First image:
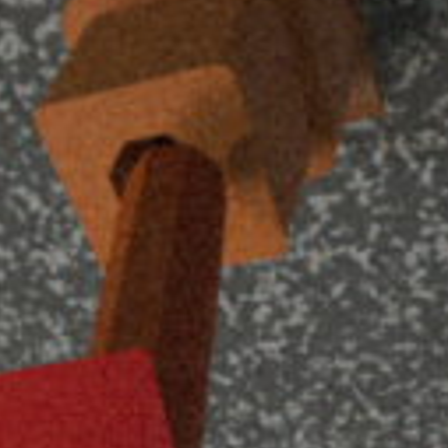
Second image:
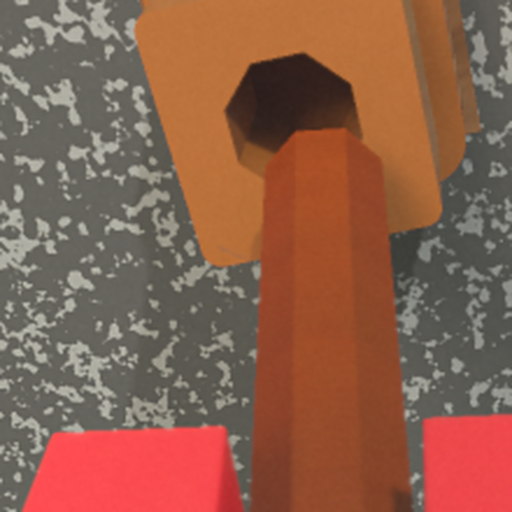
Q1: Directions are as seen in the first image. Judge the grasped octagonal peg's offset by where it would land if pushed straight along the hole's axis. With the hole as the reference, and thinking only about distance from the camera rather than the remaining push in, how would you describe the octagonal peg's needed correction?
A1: Further from the camera

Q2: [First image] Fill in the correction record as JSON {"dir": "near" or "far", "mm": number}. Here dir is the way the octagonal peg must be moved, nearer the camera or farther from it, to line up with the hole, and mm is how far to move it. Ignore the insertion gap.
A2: {"dir": "far", "mm": 3}

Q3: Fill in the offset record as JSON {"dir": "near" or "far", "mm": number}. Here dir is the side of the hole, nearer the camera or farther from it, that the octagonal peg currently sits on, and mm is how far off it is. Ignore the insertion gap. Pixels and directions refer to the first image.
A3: {"dir": "near", "mm": 3}

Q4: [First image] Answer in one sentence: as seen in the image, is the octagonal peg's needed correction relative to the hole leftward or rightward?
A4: Its needed correction is leftward.

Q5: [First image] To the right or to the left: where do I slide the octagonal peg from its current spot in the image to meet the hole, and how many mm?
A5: To the left, 1 mm

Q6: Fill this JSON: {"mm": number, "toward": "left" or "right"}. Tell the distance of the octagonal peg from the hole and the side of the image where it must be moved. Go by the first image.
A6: {"mm": 1, "toward": "left"}

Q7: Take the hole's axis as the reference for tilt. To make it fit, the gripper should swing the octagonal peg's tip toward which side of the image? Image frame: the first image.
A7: Right

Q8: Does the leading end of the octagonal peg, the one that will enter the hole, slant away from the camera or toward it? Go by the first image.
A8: away

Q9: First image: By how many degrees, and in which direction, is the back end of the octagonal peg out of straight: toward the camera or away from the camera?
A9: 7°, toward the camera

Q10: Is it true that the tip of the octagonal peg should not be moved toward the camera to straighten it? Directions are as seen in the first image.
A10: No
